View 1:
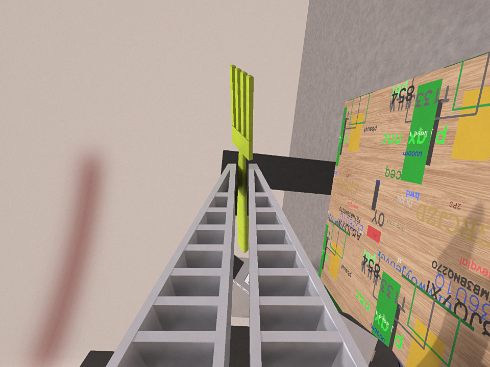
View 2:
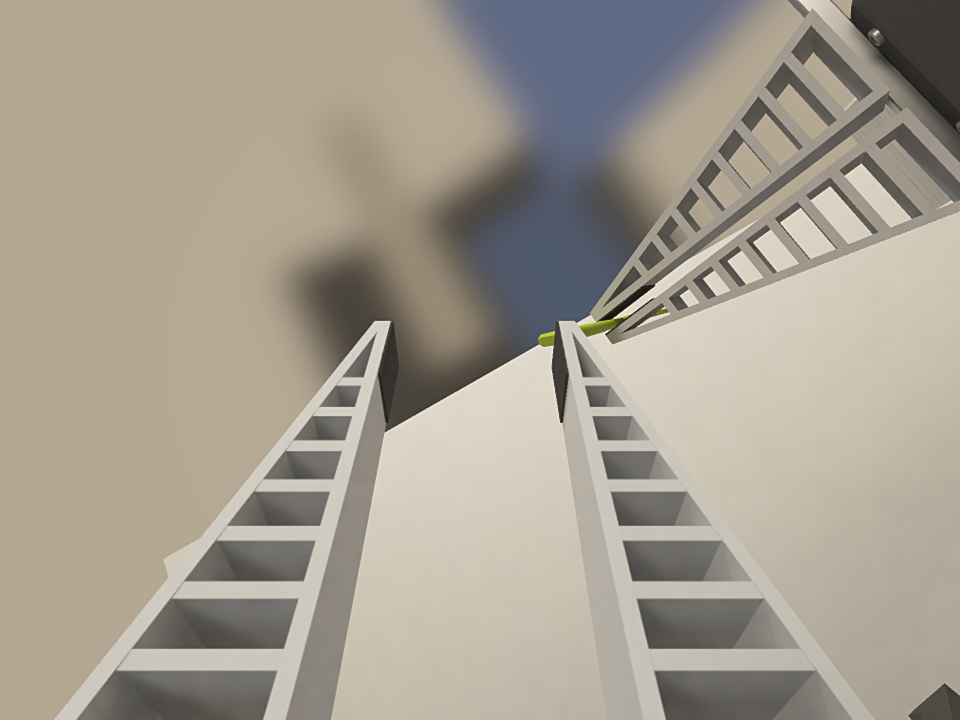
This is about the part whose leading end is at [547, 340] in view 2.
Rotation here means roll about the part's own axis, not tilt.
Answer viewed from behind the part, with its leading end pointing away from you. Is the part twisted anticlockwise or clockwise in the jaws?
anticlockwise
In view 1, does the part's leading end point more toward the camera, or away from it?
away
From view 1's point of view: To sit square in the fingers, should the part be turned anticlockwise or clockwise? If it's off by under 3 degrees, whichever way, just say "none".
clockwise
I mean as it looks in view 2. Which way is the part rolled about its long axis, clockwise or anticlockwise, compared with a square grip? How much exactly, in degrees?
clockwise, 27 degrees
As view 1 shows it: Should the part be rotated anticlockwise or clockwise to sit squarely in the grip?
clockwise
